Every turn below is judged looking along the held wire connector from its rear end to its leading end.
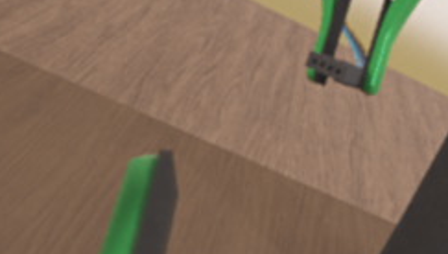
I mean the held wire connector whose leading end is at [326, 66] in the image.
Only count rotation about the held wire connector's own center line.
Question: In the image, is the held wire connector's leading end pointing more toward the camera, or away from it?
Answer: Toward
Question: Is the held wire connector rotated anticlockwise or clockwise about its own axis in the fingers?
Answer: Anticlockwise
